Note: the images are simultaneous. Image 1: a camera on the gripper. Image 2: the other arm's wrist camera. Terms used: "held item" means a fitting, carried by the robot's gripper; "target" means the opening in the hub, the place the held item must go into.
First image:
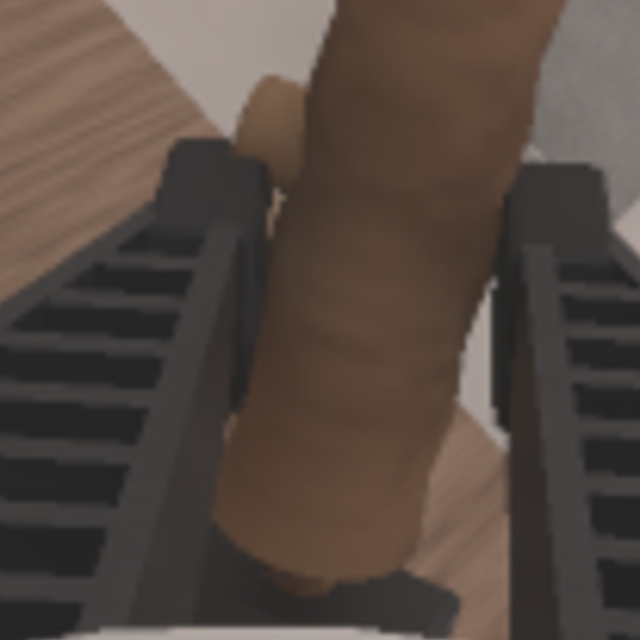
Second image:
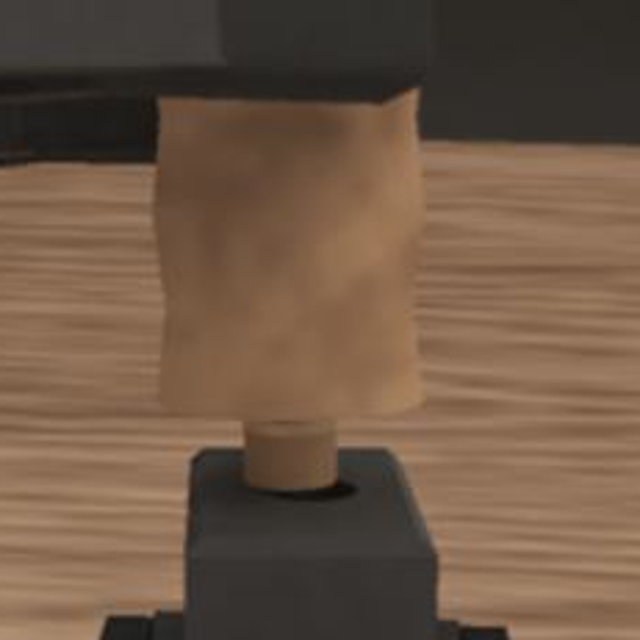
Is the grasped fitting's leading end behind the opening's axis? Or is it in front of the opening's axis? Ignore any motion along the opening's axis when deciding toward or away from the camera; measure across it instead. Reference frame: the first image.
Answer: In front

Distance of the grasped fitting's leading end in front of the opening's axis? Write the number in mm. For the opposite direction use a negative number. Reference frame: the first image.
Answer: 1.2

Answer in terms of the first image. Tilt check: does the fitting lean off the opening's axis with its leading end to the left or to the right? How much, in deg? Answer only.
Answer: 3 deg right

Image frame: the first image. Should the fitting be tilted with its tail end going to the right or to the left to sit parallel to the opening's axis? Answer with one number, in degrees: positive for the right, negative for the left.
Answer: 3

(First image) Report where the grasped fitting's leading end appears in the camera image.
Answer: (299,573)

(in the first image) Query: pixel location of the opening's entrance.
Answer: (299,571)

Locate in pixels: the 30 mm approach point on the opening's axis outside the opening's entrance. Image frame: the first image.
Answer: (411,211)

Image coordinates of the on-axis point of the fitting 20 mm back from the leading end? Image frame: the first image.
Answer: (361,332)

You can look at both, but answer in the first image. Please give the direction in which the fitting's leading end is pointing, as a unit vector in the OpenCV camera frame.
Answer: [-0.25, 0.93, 0.28]

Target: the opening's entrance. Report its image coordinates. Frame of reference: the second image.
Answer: (309,489)

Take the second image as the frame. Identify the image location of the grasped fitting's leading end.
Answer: (290,481)

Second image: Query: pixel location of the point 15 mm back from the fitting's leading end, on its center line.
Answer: (288,228)

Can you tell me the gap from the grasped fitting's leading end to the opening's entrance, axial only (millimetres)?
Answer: 0.6

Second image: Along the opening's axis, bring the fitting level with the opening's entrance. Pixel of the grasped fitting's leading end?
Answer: (290,490)

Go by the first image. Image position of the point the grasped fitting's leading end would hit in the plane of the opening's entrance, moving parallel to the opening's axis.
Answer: (297,580)
